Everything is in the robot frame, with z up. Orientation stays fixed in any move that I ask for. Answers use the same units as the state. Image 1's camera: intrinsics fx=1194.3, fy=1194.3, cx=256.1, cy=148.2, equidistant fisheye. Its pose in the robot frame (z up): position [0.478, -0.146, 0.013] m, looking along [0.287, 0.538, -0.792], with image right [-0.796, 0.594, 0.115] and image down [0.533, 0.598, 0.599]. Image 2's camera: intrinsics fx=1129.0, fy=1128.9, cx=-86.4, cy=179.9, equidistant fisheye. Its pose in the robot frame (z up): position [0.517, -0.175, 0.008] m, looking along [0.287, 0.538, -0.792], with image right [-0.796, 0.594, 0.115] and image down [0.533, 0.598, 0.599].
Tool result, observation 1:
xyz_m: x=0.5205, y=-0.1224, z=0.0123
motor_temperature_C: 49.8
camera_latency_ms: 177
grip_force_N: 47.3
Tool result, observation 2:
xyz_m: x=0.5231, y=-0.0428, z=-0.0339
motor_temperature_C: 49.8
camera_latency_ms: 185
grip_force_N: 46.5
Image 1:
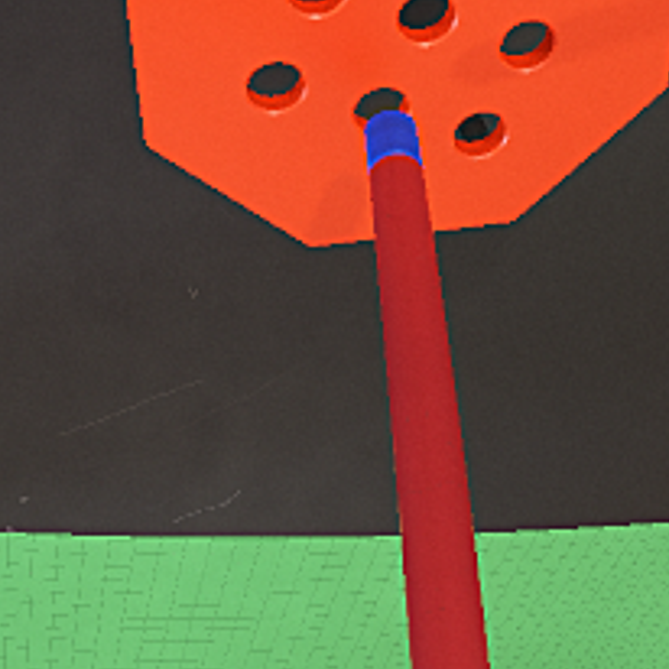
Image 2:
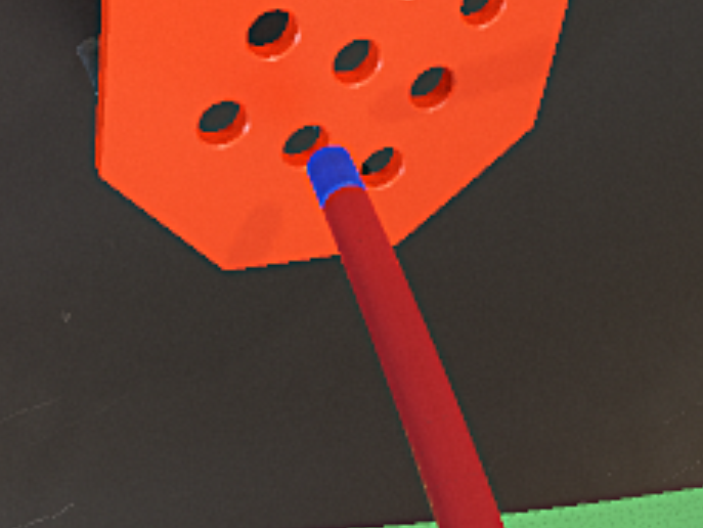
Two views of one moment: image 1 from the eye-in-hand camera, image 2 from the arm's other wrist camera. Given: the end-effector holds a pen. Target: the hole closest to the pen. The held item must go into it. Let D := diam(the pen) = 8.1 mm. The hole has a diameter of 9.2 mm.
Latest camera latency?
185 ms
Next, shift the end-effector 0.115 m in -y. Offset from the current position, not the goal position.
x=0.0000, y=-0.1150, z=0.0000
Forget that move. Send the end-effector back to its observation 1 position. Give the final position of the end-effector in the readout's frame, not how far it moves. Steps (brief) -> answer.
Now at x=0.5231, y=-0.0428, z=-0.0339
Move by x=-0.0026, y=-0.0796, z=0.0462
x: 0.5231 - 0.0026 = 0.5205
y: -0.0428 - 0.0796 = -0.1224
z: -0.0339 + 0.0462 = 0.0123
So: x=0.5205, y=-0.1224, z=0.0123
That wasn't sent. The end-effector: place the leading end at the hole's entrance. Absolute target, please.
x=0.5247, y=-0.0393, z=-0.0430
